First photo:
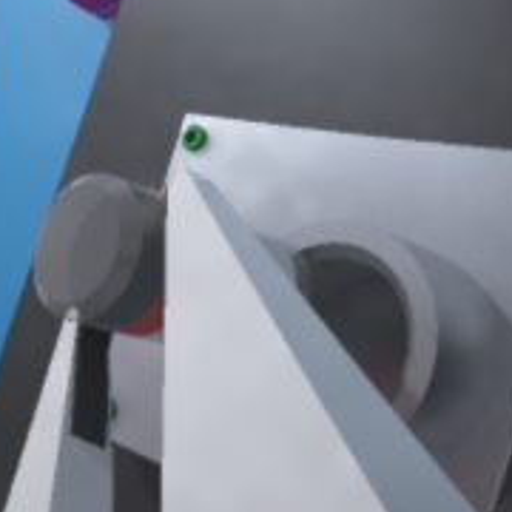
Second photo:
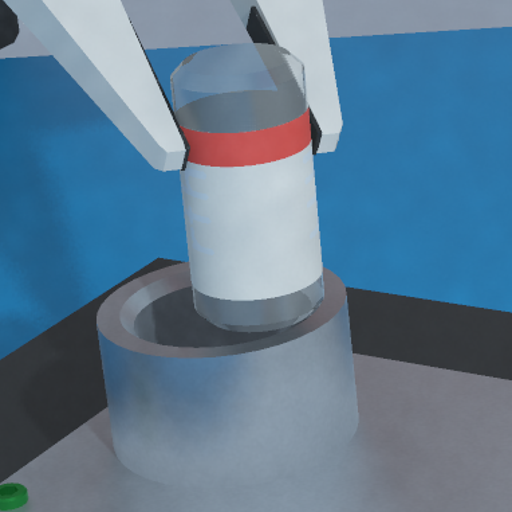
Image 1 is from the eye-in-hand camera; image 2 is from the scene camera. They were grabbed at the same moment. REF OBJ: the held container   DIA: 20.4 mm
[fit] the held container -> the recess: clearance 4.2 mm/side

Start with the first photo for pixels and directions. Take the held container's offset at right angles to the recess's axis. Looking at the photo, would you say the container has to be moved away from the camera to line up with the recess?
No

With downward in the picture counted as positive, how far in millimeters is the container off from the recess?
-4.5 mm

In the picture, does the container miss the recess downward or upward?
It misses upward in the picture.
